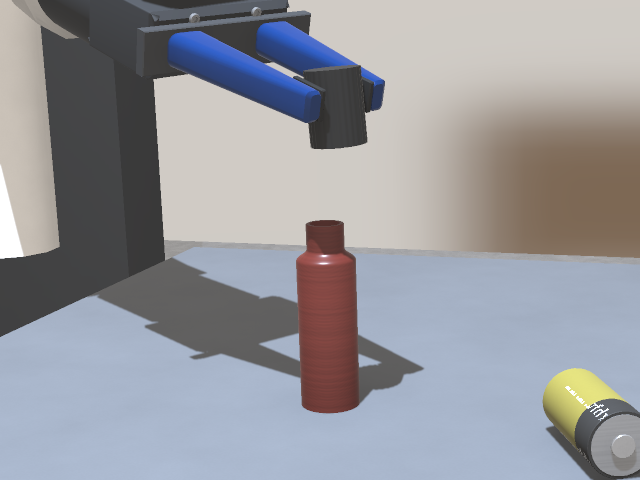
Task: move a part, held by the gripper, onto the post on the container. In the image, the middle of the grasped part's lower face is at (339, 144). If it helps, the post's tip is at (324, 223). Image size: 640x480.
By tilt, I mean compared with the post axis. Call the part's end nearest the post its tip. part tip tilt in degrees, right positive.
4
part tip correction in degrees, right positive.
-4
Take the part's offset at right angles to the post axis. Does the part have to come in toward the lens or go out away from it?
out
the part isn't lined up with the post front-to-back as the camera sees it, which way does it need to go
back, away from the camera
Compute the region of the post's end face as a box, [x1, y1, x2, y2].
[305, 219, 343, 226]
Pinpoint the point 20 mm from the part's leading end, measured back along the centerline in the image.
(334, 96)
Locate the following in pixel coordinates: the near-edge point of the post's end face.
(324, 226)
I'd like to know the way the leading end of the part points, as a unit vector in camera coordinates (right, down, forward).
[0.10, 0.97, 0.22]
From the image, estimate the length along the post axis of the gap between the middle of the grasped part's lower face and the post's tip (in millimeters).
34.7
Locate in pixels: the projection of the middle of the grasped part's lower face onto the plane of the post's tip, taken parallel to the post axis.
(341, 227)
